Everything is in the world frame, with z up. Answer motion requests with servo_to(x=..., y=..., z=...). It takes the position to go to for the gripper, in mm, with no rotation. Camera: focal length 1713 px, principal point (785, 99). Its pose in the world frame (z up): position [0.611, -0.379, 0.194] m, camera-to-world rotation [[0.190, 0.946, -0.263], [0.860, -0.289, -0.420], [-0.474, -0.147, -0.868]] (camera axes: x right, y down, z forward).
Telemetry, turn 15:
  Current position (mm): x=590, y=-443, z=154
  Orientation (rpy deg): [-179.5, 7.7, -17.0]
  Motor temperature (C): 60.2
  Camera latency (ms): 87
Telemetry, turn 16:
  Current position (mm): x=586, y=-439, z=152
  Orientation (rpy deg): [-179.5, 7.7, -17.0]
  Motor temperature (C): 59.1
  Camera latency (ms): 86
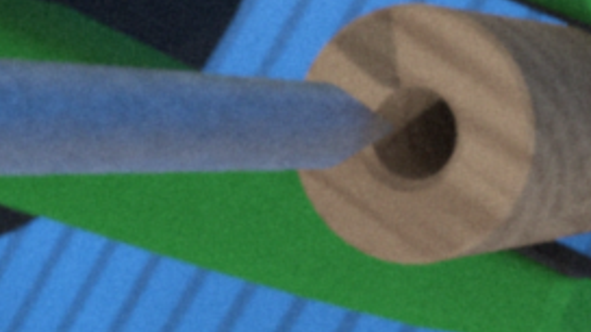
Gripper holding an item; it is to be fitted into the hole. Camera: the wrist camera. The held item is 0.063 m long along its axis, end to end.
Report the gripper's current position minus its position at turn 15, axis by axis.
x=-4, y=4, z=-2
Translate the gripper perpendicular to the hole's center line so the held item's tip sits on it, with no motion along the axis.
servo_to(x=586, y=-439, z=152)
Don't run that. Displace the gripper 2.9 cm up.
servo_to(x=586, y=-439, z=181)
